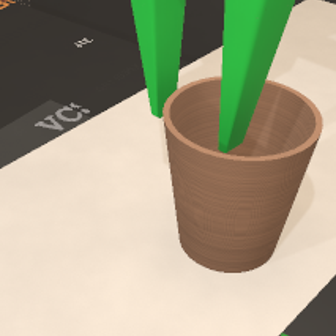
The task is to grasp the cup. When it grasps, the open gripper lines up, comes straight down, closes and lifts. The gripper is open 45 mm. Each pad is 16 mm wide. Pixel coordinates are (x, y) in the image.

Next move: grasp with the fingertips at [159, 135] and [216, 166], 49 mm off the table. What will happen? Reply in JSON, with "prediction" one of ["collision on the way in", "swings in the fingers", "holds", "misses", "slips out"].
{"prediction": "holds"}
